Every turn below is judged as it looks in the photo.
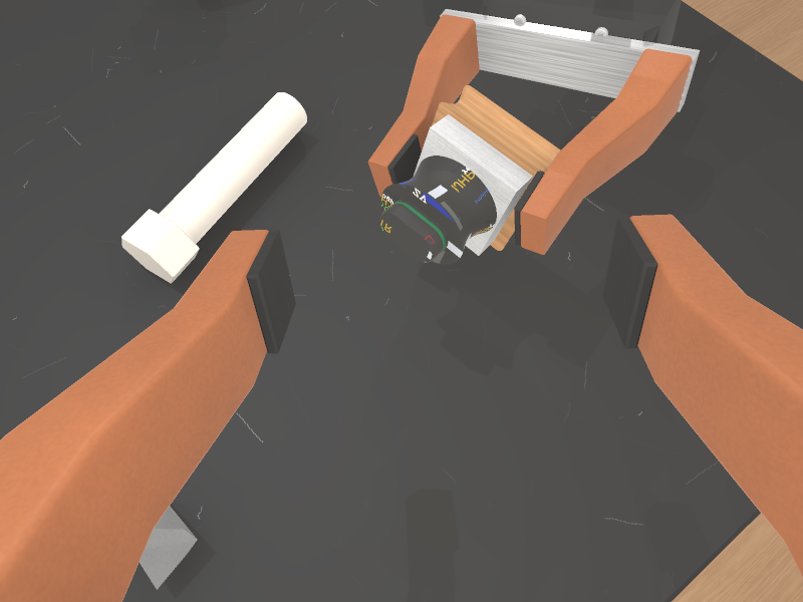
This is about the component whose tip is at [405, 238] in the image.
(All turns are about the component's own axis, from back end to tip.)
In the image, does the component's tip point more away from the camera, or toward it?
Toward
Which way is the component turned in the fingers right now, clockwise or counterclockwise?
Clockwise
